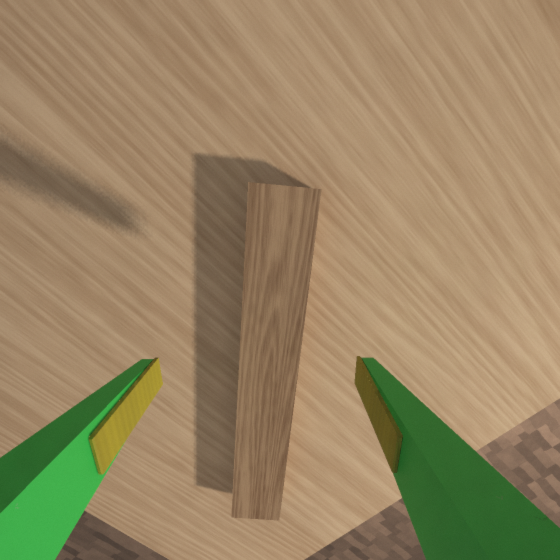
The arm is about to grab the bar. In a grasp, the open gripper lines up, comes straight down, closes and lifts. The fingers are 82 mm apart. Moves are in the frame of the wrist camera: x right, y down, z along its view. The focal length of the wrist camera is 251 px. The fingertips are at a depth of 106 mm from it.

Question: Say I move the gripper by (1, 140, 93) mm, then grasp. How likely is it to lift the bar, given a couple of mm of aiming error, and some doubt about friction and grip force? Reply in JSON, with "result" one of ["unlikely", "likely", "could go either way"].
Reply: {"result": "likely"}

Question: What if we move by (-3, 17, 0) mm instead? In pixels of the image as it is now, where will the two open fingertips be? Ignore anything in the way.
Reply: (153, 411) and (347, 410)

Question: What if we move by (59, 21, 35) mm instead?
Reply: (295, 386) and (441, 385)

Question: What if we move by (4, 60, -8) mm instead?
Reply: (162, 532) and (372, 531)

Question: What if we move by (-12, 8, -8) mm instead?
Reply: (122, 398) and (330, 397)

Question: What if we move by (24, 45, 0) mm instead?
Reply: (217, 477) and (411, 476)

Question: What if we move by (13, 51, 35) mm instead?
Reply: (213, 439) and (359, 438)
